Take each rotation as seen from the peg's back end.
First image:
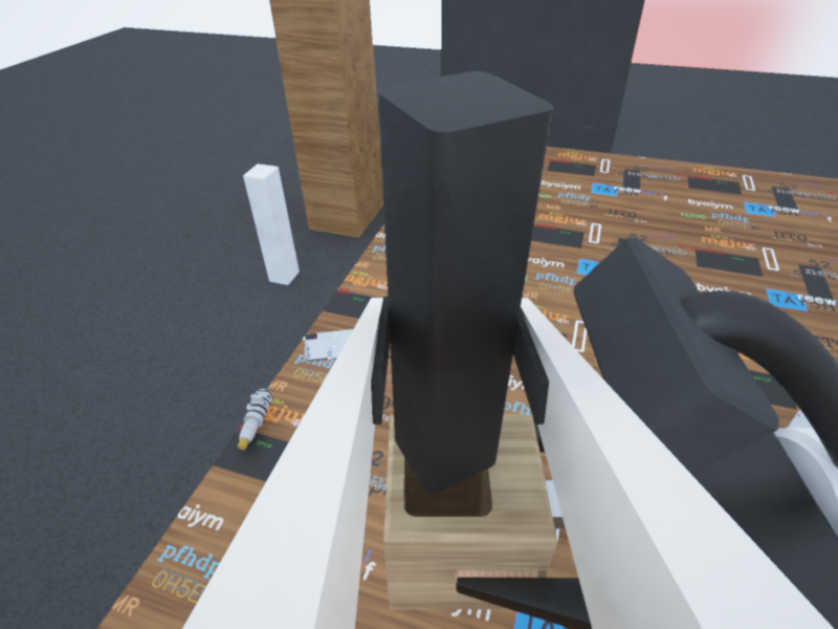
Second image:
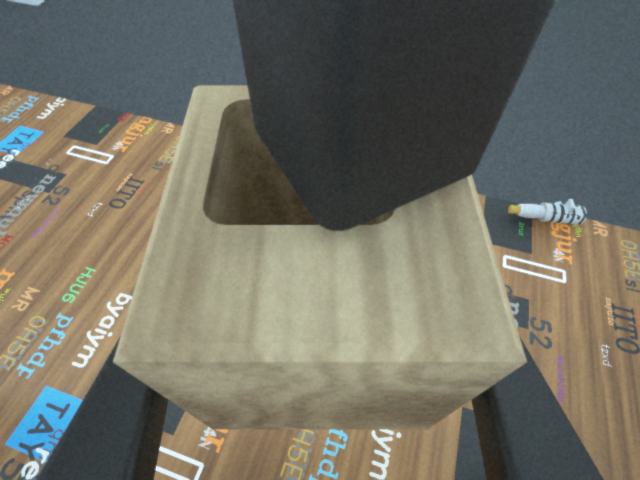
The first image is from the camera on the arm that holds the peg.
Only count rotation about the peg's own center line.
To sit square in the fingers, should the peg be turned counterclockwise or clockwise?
Clockwise
